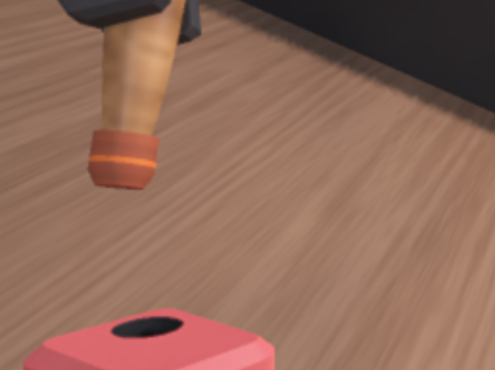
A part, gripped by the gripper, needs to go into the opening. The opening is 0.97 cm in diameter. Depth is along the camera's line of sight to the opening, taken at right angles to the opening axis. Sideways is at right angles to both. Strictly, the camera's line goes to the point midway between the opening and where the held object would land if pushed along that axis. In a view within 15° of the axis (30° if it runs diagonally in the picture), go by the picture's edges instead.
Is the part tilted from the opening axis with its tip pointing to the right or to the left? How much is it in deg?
7° left
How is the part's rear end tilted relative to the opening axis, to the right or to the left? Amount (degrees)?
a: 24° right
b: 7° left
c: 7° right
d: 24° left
c
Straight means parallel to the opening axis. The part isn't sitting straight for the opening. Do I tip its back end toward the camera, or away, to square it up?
Toward
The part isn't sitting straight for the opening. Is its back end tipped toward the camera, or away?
Away
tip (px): [119, 187]
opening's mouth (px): [148, 327]
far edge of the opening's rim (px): [147, 317]
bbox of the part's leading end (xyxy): [94, 184, 143, 189]
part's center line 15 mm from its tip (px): [132, 96]
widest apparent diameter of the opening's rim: 70 px
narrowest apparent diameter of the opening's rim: 20 px
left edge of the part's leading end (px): [94, 185]
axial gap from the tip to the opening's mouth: 0.024 m
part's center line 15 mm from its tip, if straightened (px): [118, 93]
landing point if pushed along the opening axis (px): [120, 329]
